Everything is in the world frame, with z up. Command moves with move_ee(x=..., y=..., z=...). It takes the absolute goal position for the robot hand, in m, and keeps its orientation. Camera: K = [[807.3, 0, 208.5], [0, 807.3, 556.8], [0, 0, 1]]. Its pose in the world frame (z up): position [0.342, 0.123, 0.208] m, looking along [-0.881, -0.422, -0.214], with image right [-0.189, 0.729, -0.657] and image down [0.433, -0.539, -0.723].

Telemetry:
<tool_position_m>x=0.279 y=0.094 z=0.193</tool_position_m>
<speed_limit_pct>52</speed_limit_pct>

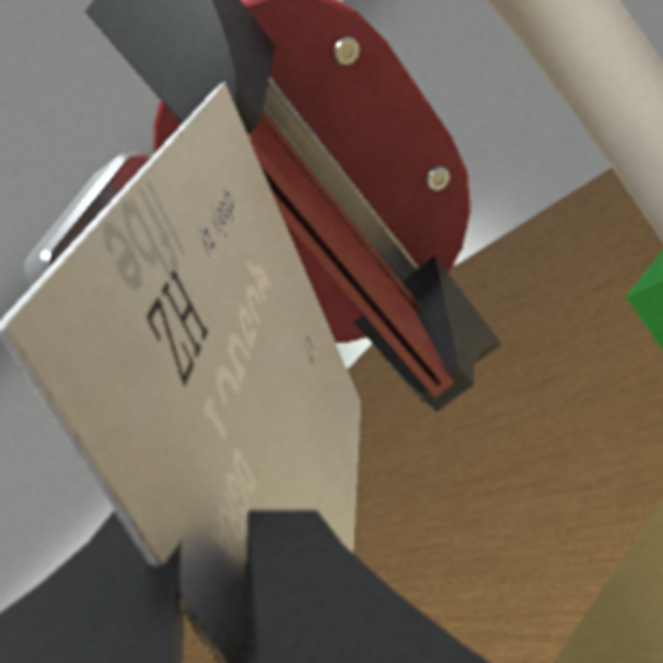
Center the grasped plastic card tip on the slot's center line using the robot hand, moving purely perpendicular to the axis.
move_ee(x=0.276, y=0.097, z=0.181)
